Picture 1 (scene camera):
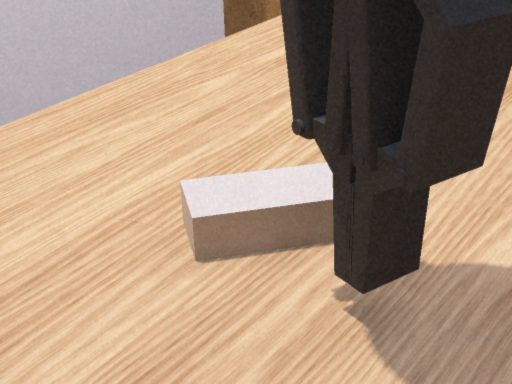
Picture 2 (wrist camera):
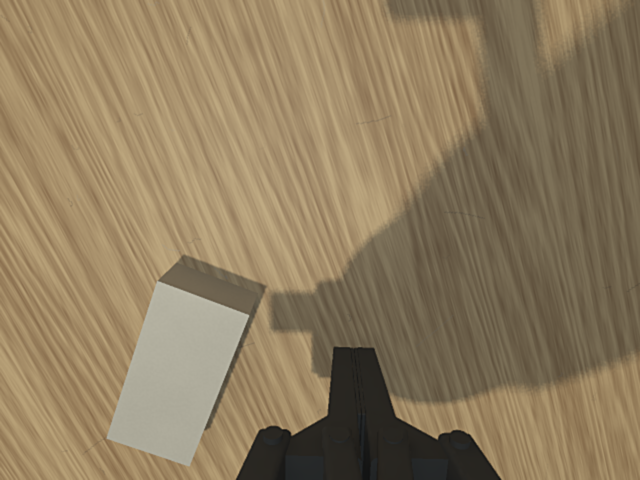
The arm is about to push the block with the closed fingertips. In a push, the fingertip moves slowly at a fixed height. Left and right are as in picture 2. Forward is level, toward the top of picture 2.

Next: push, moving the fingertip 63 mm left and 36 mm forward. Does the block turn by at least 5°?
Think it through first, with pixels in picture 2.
The push goes from (352, 377) to (152, 275).
In picture 2, it goes mostly left.
The center of mass is at (183, 365). Projected to the push's height, it's at (179, 370).
The push's line passes above the center of mass.
Pushing left, above the center of mass, turns it counterclockwise.
Answer: Yes.

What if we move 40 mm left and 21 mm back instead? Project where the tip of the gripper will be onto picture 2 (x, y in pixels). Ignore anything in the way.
(235, 429)
